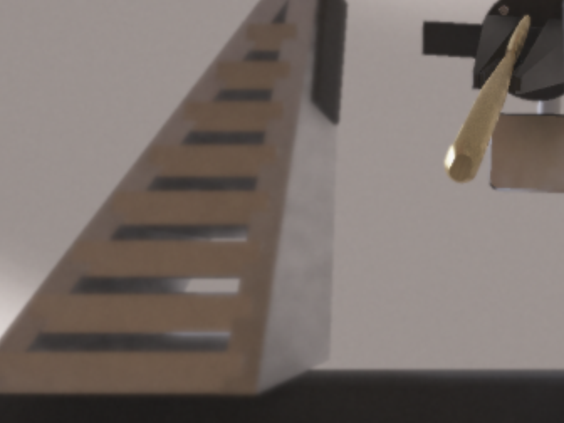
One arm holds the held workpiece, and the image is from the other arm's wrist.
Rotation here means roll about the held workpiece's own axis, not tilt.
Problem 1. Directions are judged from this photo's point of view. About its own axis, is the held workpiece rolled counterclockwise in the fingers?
No
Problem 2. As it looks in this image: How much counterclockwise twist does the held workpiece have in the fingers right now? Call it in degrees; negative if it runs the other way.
-20
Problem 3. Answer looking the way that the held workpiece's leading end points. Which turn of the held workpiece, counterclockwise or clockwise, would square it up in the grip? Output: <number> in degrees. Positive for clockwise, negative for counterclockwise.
+20
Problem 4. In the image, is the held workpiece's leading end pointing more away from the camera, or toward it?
Toward
